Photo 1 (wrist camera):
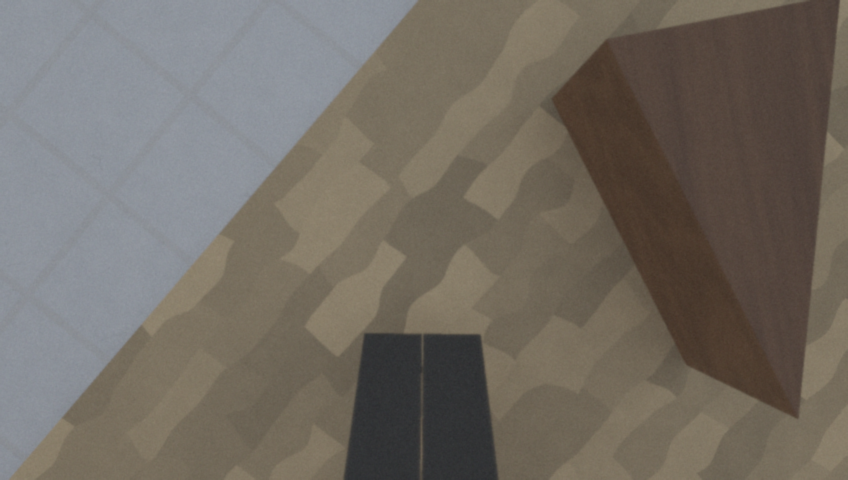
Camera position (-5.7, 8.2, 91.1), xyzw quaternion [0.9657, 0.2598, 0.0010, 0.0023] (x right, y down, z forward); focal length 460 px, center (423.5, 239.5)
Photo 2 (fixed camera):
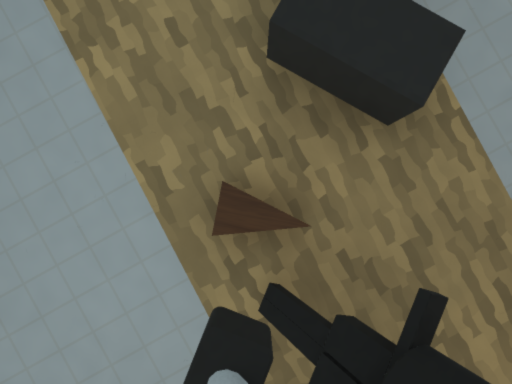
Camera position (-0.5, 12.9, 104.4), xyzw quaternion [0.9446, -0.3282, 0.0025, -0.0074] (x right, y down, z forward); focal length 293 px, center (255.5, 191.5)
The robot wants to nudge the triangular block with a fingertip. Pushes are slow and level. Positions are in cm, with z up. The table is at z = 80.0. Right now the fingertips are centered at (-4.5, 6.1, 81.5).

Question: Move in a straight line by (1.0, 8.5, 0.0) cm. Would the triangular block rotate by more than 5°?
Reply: Yes

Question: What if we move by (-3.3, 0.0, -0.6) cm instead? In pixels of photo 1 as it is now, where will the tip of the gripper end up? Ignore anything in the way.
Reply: (294, 270)
